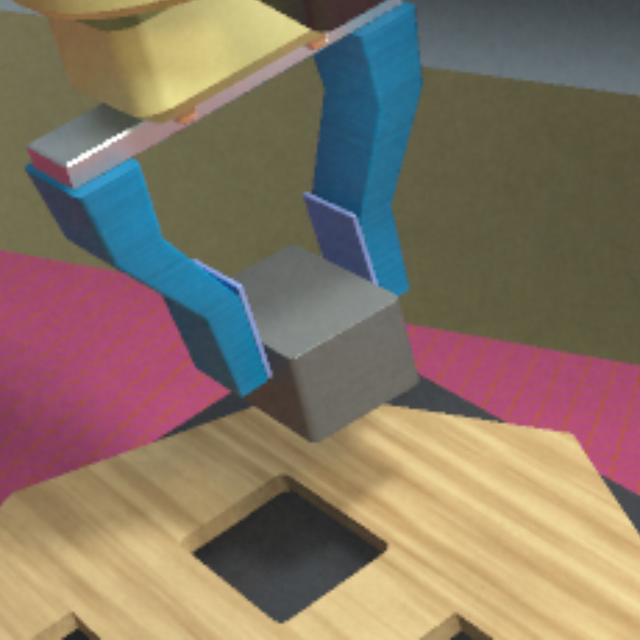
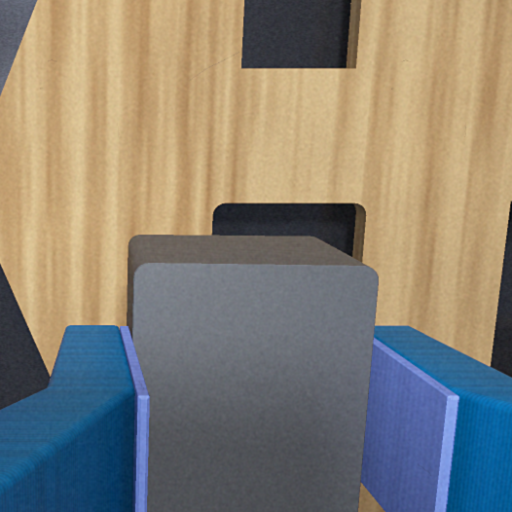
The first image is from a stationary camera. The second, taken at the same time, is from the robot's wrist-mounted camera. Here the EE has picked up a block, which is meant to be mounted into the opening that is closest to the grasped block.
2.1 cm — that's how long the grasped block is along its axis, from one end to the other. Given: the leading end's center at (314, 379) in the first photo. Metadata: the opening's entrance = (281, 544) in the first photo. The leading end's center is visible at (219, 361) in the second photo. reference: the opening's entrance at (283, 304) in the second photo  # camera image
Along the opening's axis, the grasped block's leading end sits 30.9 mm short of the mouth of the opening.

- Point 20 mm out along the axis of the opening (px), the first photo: (256, 470)
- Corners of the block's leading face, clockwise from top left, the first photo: (211, 378), (314, 320), (423, 381), (314, 445)
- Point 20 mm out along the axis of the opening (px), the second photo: (321, 336)
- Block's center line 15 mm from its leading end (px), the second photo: (238, 401)
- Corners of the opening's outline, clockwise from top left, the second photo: (213, 203), (367, 203), (350, 400), (205, 400)
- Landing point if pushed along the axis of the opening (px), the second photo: (184, 307)
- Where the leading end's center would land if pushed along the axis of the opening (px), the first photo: (352, 494)
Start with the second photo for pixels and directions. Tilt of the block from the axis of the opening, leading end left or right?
Right
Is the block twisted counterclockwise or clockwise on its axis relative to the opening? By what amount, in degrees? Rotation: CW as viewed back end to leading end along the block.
0.0 degrees
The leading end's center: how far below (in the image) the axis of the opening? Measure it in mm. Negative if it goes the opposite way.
+0.5
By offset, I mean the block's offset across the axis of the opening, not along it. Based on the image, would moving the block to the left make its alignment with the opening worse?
Yes
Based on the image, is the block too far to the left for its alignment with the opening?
Yes
